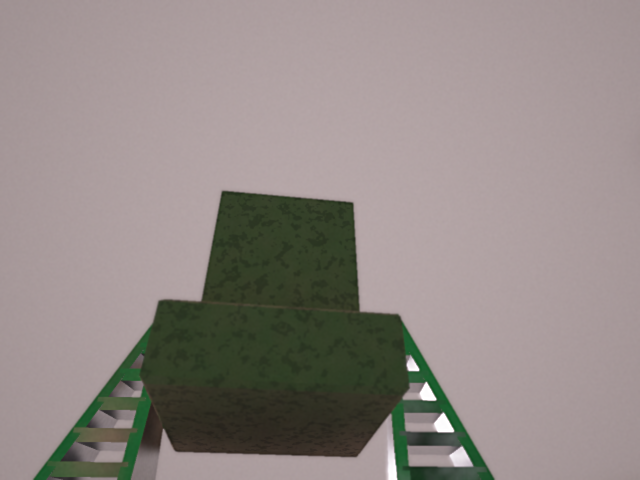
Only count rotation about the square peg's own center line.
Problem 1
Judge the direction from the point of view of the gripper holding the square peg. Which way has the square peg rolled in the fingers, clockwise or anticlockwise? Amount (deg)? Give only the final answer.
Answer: Clockwise, 9°
